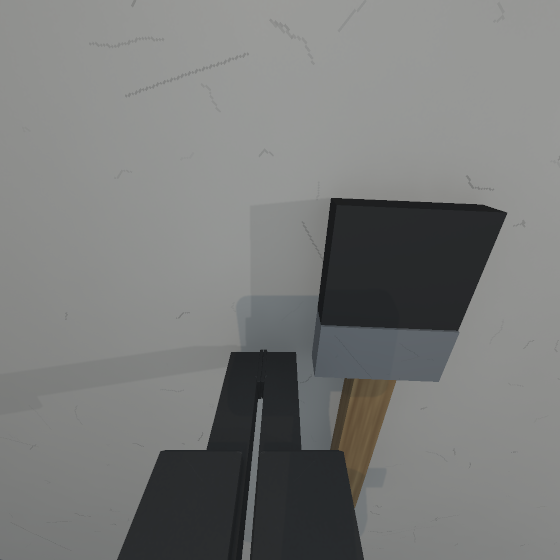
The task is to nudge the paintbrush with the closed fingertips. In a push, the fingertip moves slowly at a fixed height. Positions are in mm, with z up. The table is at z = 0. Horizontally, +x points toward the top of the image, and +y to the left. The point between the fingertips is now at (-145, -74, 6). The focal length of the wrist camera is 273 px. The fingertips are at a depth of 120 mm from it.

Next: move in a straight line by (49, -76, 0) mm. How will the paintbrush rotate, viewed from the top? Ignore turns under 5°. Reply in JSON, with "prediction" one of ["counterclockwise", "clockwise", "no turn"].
{"prediction": "clockwise"}

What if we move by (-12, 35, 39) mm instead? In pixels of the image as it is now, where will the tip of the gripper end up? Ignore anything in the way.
(152, 465)

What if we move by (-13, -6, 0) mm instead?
(278, 379)

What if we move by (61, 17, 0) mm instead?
(210, 219)
